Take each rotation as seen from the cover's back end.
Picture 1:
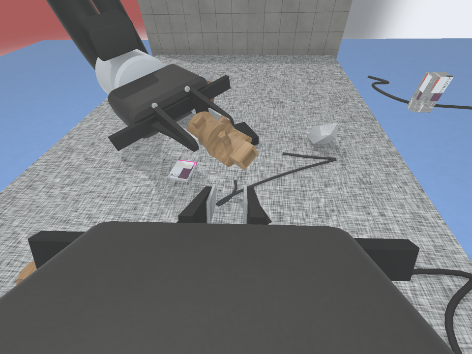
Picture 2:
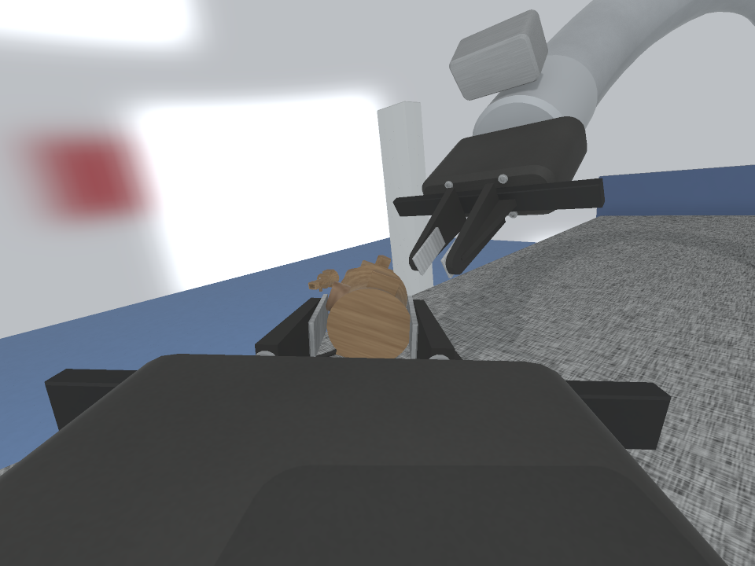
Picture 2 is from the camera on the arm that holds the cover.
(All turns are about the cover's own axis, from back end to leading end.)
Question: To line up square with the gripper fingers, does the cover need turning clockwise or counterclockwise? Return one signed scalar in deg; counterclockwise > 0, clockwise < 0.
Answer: 19

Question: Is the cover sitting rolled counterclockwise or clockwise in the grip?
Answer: Clockwise

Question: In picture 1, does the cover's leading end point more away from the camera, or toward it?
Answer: Toward
